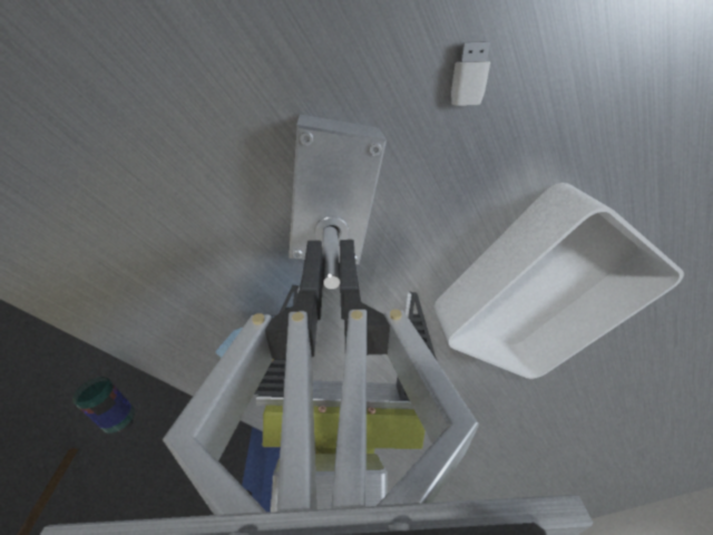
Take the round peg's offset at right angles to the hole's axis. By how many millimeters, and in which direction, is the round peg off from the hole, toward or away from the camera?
1.4 mm toward the camera

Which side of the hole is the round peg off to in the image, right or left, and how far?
Left, 1.4 mm

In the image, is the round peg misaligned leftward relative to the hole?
Yes

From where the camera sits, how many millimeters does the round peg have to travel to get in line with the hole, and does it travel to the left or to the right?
1.4 mm, to the right
